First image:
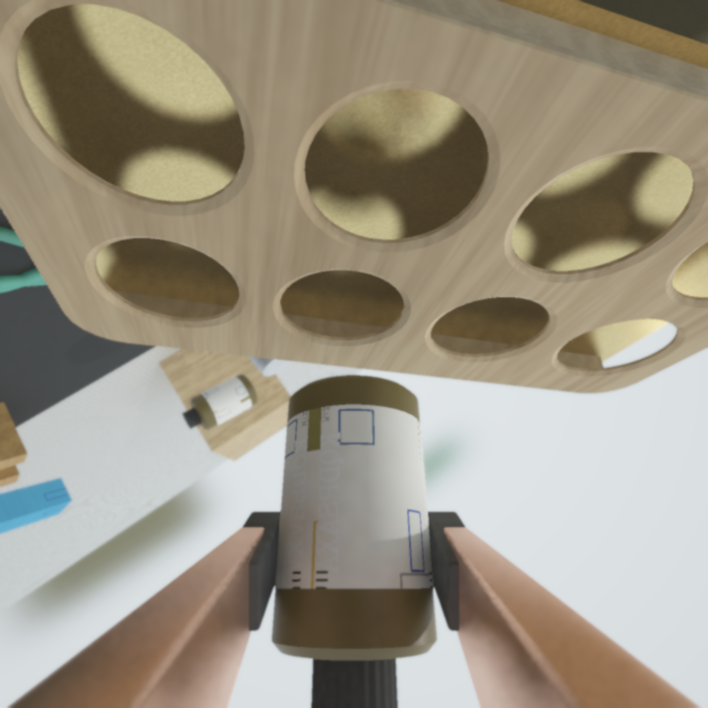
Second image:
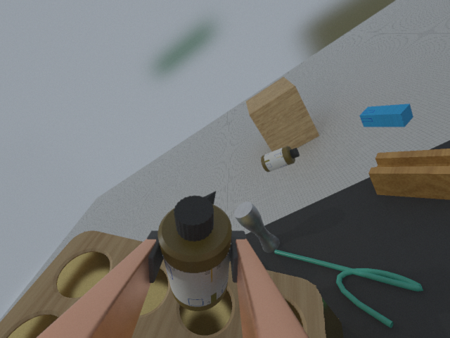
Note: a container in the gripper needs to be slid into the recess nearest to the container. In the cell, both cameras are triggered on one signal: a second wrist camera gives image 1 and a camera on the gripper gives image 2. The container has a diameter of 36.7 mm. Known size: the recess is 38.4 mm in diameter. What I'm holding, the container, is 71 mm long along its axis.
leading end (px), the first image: (353, 399)
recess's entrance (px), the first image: (342, 313)
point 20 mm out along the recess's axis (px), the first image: (341, 371)
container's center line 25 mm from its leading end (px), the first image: (353, 489)
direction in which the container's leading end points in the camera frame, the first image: [0.00, -0.88, 0.47]
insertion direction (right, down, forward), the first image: [0.00, -0.88, 0.47]
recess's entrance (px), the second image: (205, 304)
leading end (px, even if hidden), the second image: (199, 282)
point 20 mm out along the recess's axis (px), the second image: (205, 291)
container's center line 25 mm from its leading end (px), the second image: (198, 262)
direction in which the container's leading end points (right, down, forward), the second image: [-0.03, 0.77, 0.64]
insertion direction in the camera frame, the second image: [-0.03, 0.77, 0.64]
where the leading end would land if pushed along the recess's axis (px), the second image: (201, 299)
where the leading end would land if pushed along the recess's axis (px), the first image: (353, 318)
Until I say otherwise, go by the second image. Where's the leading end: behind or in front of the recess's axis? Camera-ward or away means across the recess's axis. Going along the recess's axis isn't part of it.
behind
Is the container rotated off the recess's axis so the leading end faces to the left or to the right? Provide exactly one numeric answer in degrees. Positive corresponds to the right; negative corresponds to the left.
0
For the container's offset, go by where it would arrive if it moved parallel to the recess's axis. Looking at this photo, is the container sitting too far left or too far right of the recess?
It's sitting too far left.
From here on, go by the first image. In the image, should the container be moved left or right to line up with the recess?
Left
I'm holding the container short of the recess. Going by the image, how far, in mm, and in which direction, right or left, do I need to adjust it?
3.5 mm, left
